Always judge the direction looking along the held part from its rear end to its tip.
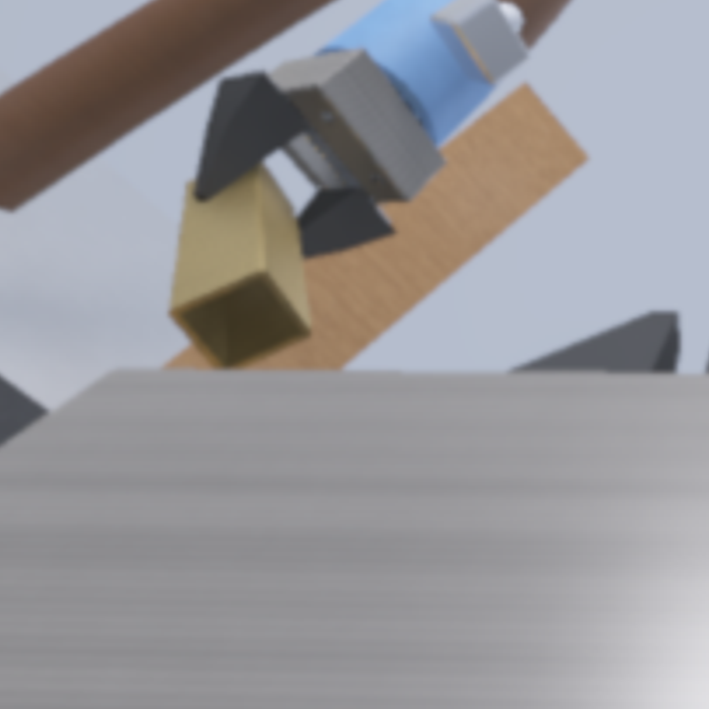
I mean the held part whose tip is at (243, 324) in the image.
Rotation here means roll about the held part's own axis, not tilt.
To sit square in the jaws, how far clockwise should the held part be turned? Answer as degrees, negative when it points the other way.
7.8

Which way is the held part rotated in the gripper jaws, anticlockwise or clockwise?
Anticlockwise
